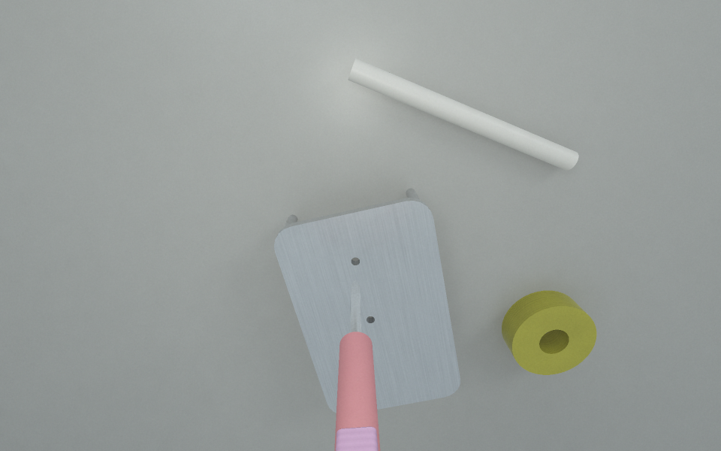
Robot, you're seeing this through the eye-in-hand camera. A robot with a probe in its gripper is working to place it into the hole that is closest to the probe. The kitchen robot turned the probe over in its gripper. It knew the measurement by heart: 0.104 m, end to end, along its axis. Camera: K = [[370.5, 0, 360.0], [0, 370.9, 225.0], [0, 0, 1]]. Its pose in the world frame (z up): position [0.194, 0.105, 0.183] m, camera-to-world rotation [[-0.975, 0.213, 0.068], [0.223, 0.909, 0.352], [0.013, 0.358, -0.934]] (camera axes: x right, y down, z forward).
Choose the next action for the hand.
It's lined up and straight, so slide it straight in.
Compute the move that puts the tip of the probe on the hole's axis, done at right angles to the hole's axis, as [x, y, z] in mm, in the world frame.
[-0.1, 0.1, 0.0]
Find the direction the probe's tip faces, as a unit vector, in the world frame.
[0.01, 0.00, -1.00]
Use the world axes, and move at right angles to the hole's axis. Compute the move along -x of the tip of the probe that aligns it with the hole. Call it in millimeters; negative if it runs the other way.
0
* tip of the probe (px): (355, 280)
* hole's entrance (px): (355, 261)
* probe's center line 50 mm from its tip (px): (356, 364)
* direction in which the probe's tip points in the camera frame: [-0.02, -0.35, 0.94]
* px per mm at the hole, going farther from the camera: 1.9
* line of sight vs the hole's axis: 27 degrees
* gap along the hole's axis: 18 mm
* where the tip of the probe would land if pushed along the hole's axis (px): (355, 261)
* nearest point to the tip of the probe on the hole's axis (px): (355, 280)
